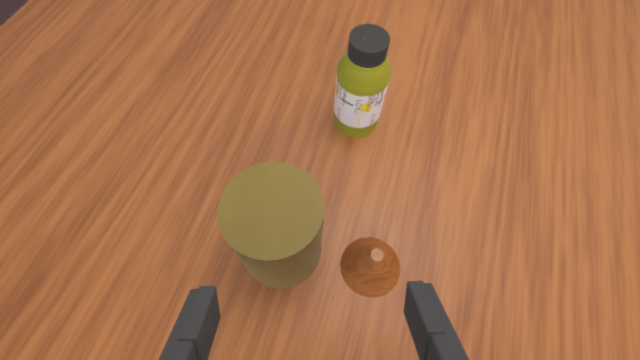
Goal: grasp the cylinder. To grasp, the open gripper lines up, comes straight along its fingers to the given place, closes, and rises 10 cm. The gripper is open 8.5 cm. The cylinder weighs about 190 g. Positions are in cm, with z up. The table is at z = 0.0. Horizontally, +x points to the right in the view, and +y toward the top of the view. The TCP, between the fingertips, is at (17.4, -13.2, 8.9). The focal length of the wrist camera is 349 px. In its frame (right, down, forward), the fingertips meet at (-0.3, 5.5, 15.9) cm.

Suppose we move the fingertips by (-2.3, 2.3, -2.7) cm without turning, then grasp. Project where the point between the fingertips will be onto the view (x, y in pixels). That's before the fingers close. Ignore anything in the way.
(271, 262)

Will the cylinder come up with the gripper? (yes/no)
no
